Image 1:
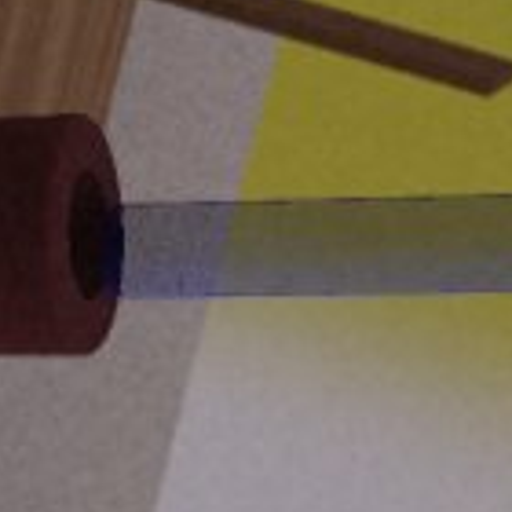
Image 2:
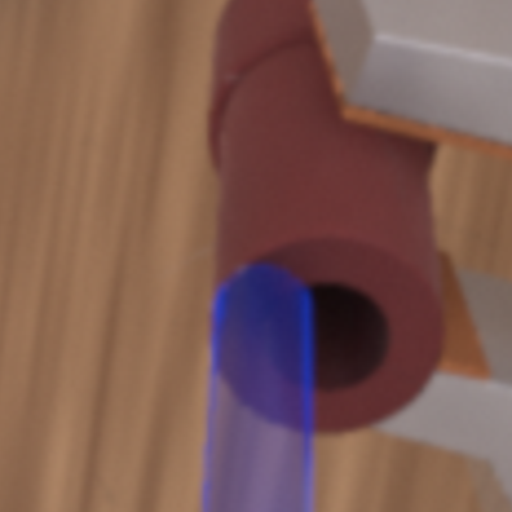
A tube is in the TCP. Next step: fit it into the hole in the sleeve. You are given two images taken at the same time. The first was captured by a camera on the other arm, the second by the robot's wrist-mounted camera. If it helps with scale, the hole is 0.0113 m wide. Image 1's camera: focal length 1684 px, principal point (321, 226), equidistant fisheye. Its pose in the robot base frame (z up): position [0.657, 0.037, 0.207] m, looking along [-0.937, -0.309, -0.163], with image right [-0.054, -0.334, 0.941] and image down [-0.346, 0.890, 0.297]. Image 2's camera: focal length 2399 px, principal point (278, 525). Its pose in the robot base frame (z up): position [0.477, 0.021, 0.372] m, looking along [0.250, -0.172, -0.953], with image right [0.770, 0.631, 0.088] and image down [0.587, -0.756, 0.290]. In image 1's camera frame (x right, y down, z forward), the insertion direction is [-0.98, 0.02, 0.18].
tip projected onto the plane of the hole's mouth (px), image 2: (262, 302)
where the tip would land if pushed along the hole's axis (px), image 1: (112, 251)
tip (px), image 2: (262, 303)
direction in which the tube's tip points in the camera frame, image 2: [0.01, -0.57, 0.82]
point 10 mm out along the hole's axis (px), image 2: (328, 397)
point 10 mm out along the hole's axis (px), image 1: (202, 232)
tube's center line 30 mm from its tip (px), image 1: (449, 244)
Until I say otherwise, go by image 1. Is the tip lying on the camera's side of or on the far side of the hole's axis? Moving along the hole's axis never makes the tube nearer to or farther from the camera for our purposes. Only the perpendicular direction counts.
far side
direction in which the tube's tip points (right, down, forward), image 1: [-0.98, 0.02, 0.18]
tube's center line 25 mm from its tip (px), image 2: (258, 459)
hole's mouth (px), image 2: (327, 337)
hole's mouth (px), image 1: (89, 234)
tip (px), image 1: (114, 251)
